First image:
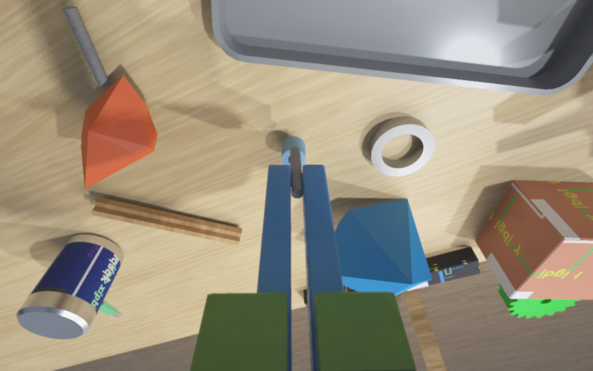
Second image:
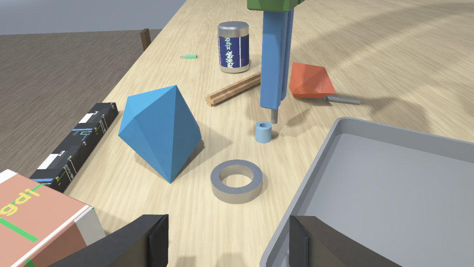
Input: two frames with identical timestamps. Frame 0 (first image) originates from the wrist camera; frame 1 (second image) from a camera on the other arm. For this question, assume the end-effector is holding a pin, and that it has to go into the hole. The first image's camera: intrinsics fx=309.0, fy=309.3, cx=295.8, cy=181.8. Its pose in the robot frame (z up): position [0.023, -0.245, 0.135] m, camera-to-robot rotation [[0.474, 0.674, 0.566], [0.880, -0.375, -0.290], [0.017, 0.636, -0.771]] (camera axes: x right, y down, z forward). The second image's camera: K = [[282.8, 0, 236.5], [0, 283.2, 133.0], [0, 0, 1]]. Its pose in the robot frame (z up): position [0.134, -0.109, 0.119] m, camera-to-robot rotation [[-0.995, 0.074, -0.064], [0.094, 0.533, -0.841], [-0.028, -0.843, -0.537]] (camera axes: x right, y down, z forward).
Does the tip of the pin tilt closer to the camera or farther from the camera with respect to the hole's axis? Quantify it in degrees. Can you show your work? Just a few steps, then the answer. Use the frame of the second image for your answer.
Tip at (274, 122)
10 mm back along its center line: (274, 110)
If it were straight, that would be at (274, 109)
The difference has a component of 0.1 px closer to the camera
At about 0.67 px/mm, that's 0.1 / 0.67 = 0.1 mm
Its tail end leans asin(0.1 / 10) = 1° that way, so its tip points farther from the camera
=> 1° farther
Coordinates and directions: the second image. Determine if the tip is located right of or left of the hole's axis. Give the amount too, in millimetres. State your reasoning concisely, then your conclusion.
Tip at (274, 122), hole at (263, 125)
Gap along the axis ≈ 4.5 mm
Pushed straight in, it lands at (273, 127)
Its miss has a component of 10.3 px right
Scale that way ≈ 1.38 px/mm
Offset = 10.3 / 1.38 = 7.5 mm
=> 7.5 mm right
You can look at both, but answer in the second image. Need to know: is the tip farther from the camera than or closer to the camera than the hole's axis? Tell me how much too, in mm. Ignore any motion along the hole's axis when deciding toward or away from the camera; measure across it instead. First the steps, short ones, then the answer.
The second image: tip at (274, 122), hole at (263, 125)
The first image: tip at (295, 151), hole at (293, 159)
Let g be the gap along the axis, d the offset away from the second image's camera, and s the offset to the right in the second image
s ≈ 7.5 mm
In the second image it looks 2.3 mm out along the axis: 0.86 g + 0.51 d - 0.01 s = 2.3
In the first image it looks 0.7 mm across the axis (right is positive): -0.96 d - 0.27 s = 0.7
Solving: g = 4.4 mm, d = -2.8 mm
=> 2.8 mm closer
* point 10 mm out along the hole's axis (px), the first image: (293, 172)
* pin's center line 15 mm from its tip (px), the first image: (296, 170)
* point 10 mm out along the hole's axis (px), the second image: (263, 113)
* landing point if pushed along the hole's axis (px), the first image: (294, 145)
